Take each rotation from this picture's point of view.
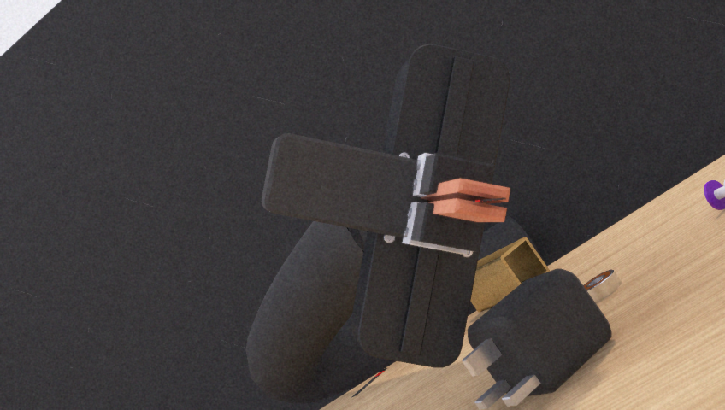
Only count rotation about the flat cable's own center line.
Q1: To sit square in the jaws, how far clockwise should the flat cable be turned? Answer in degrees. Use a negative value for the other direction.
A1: 15
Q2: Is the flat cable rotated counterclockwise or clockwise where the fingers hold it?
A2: counterclockwise
